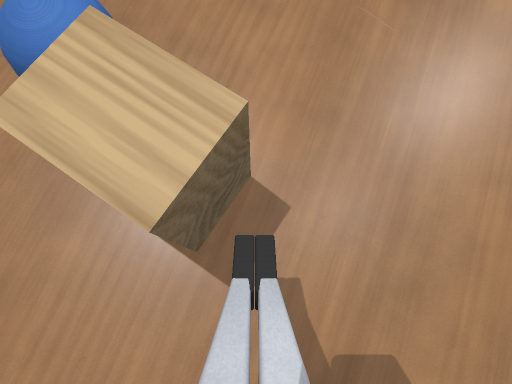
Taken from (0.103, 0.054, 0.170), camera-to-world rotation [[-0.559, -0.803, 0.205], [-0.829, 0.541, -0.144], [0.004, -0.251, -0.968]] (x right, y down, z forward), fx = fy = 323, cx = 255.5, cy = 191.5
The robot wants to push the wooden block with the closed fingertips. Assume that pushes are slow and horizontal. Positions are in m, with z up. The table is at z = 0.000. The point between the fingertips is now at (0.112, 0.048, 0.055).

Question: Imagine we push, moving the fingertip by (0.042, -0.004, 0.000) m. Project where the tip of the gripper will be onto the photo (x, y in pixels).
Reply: (200, 146)

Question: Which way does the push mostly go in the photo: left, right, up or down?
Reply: up

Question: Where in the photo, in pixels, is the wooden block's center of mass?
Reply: (154, 153)

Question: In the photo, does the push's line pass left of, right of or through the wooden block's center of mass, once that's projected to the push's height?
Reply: Right of it

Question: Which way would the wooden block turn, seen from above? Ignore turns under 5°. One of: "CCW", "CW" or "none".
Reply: CCW

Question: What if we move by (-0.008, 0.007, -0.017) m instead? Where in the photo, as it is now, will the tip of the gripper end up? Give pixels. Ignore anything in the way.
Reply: (250, 275)

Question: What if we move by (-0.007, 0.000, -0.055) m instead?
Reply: (262, 265)
